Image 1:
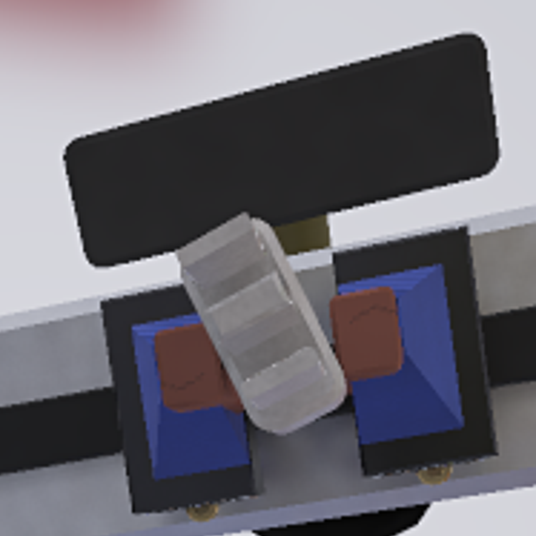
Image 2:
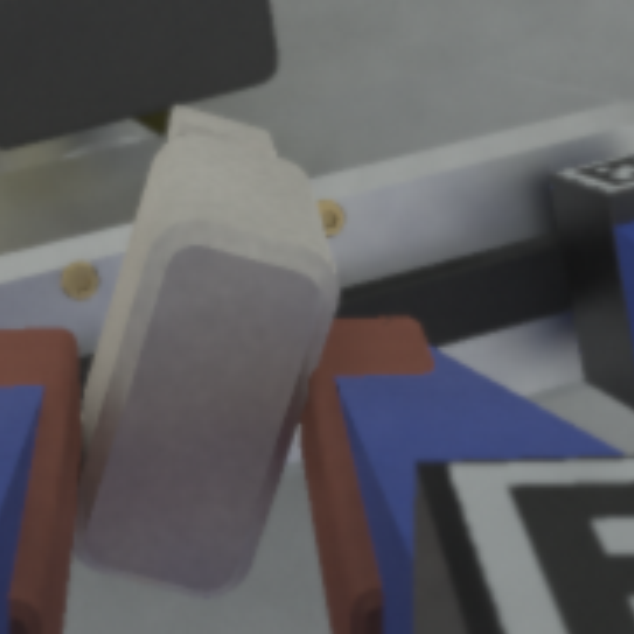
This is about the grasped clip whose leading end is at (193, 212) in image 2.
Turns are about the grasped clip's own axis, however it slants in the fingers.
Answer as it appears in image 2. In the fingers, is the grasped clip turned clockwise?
Yes
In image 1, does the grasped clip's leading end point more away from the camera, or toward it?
Toward
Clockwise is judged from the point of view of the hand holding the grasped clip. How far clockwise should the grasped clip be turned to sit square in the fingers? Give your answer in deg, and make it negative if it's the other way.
-17.8
